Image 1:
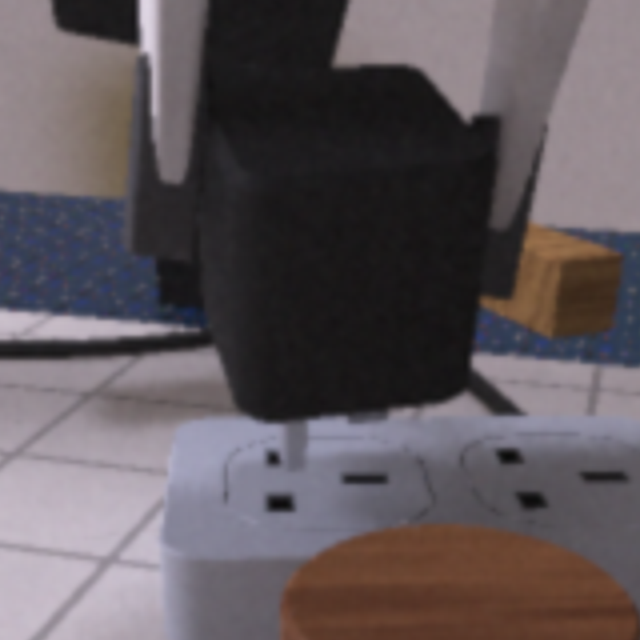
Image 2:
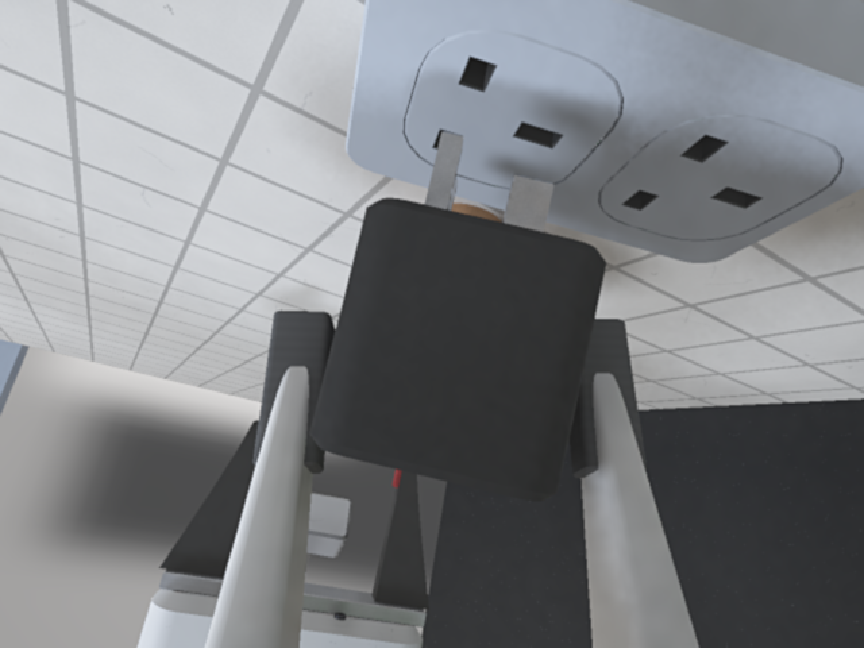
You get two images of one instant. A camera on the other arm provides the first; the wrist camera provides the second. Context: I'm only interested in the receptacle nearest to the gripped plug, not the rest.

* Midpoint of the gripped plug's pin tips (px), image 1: (328, 423)
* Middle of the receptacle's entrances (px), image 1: (327, 479)
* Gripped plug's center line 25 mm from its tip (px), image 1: (331, 304)
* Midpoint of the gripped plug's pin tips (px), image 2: (496, 172)
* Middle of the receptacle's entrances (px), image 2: (504, 125)
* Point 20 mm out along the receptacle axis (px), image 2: (490, 209)
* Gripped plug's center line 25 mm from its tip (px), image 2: (468, 292)
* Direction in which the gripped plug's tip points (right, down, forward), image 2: [0.23, -0.97, 0.08]
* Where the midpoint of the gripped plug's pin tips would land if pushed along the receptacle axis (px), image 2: (504, 124)
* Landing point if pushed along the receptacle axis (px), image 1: (327, 478)
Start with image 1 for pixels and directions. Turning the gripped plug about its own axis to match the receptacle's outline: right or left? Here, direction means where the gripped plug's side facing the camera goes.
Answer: Left
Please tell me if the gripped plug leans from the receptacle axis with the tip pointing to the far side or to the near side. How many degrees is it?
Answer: 13.3° to the far side
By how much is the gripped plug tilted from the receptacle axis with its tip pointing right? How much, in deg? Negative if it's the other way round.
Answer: -0.5
